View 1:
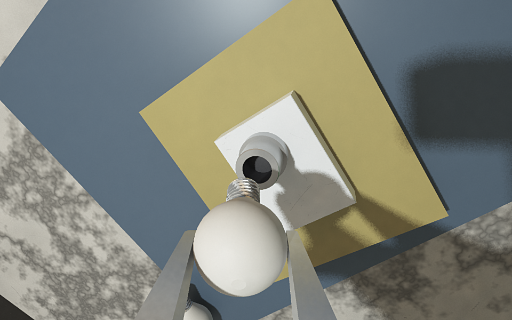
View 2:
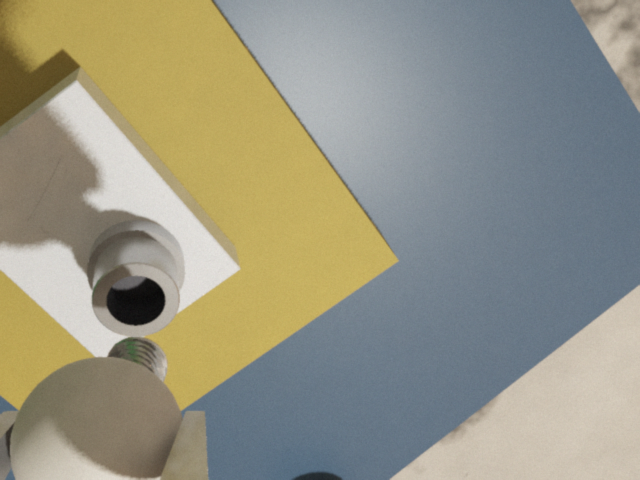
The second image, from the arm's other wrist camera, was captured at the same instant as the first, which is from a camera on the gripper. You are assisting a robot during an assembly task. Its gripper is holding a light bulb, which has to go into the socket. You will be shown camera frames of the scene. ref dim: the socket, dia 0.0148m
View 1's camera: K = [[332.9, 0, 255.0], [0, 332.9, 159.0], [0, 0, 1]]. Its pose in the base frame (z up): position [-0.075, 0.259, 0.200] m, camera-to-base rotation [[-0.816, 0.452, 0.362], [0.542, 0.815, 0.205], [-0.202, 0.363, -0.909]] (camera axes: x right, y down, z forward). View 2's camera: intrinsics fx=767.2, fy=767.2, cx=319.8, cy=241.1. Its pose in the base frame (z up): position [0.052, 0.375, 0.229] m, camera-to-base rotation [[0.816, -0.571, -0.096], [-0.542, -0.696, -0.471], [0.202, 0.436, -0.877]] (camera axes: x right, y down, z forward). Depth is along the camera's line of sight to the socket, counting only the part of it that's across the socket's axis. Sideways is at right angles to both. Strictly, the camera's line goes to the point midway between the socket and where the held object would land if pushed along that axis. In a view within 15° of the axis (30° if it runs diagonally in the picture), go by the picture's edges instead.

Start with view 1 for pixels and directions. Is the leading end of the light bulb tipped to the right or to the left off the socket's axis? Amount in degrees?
14.0° left

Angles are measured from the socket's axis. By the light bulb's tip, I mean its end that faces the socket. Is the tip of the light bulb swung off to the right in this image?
No.

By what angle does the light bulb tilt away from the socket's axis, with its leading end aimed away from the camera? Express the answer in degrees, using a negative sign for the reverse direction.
-2.7

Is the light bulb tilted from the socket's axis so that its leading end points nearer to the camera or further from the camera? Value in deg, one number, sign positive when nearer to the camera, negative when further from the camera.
2.7

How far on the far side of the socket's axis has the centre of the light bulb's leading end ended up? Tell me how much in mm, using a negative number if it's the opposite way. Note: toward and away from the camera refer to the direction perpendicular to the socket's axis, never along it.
-1.1

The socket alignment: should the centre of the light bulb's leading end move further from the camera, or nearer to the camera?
Further

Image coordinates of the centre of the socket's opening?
(256, 170)

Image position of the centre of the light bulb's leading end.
(243, 190)

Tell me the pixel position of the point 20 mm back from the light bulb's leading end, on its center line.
(242, 222)

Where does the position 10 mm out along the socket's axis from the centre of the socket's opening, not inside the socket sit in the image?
(252, 178)

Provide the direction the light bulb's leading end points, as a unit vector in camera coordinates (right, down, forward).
[0.00, -0.50, 0.87]

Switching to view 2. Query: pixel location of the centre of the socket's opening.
(136, 301)

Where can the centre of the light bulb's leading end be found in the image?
(138, 362)

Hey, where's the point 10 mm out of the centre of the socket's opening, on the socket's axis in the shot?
(135, 321)

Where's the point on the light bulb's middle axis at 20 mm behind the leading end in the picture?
(116, 407)

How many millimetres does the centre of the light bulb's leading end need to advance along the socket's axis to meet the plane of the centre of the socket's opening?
25.3 mm

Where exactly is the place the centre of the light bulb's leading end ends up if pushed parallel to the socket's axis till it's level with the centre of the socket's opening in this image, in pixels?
(139, 305)

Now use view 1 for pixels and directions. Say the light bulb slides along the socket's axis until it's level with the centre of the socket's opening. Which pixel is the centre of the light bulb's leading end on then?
(255, 167)
